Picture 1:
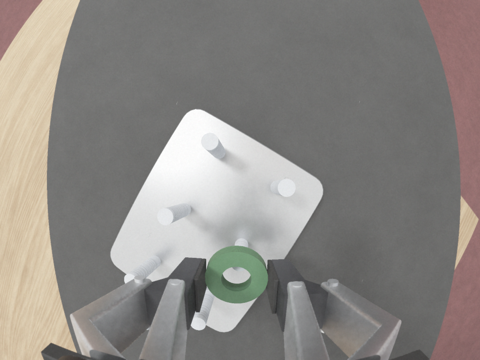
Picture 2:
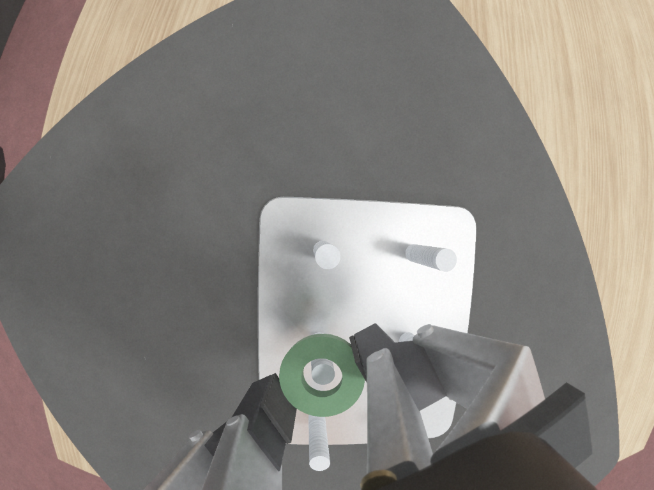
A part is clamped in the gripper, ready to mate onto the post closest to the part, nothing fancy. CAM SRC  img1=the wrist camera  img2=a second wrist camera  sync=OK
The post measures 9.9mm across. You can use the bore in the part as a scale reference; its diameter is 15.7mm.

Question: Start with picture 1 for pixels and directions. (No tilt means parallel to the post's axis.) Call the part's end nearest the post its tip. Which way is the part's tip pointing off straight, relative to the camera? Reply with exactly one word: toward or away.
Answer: toward
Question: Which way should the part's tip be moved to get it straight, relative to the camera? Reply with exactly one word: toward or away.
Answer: away
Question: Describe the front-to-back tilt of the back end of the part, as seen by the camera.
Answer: Leaning away from the camera
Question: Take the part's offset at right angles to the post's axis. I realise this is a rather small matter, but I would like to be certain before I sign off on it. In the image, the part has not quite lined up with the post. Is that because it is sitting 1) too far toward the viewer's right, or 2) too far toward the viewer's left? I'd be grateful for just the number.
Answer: 2
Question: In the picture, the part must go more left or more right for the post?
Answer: More right
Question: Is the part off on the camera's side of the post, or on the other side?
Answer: the other side
